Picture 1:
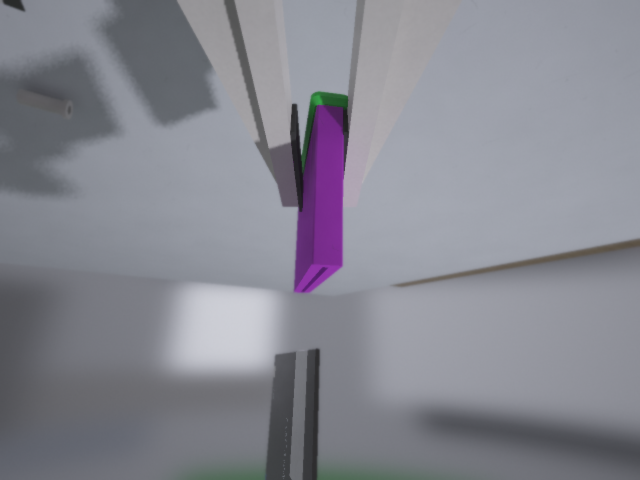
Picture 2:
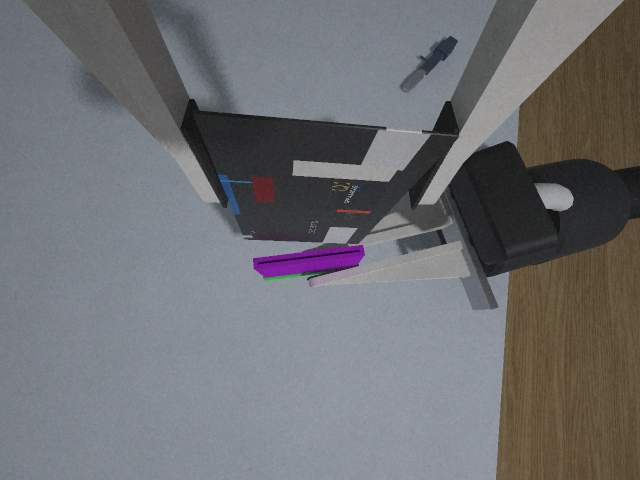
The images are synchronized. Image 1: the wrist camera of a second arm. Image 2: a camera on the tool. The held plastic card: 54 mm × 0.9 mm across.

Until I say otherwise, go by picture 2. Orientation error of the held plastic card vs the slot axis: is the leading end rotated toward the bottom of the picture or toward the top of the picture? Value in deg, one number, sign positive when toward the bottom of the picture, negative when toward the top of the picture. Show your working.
Leading end at (302, 241)
50 mm back along its center line: (314, 197)
If it were straight, that would be at (294, 201)
The difference has a component of 4.7 px toward the top of the picture
At about 2.97 px/mm, that's 4.7 / 2.97 = 1.6 mm
Its back end leans asin(1.6 / 50) = 2° that way, so its leading end points toward the bottom of the picture
Final answer: 2
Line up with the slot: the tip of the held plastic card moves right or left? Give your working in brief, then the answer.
Leading end at (302, 241), slot at (309, 256)
Gap along the axis ≈ 18.1 mm
Pushed straight in, it lands at (304, 249)
Its miss has a component of 4.8 px left
Scale that way ≈ 1.88 px/mm
Offset = 4.8 / 1.88 = 2.6 mm
Final answer: Right
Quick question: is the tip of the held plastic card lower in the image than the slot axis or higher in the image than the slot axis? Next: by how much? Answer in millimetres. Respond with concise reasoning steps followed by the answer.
Leading end at (302, 241), slot at (309, 256)
Gap along the axis ≈ 18.1 mm
Pushed straight in, it lands at (304, 249)
Its miss has a component of 7.5 px toward the top of the picture
Scale that way ≈ 1.85 px/mm
Offset = 7.5 / 1.85 = 4.1 mm
Final answer: Higher, 4.1 mm
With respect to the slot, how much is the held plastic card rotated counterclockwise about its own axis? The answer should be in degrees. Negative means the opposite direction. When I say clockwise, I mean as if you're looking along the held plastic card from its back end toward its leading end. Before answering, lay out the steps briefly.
Across its leading end, its midline runs from (247, 238) to (355, 243)
Matched to the slot, that would run from (247, 245) to (354, 236)
So it's rolled about 8° clockwise
Final answer: -8
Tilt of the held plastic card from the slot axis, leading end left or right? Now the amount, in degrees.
Left, 7°
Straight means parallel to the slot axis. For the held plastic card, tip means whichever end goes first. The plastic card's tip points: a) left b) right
a
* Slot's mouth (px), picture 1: (310, 283)
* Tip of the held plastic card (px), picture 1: (290, 352)
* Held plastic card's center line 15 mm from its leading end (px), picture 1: (286, 417)
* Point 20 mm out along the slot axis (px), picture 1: (307, 361)
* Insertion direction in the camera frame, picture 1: [0.03, -0.96, 0.29]
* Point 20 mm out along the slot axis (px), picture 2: (307, 248)
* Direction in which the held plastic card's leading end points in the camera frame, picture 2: [-0.13, 0.31, 0.94]
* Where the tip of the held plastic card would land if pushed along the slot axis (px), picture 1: (294, 283)
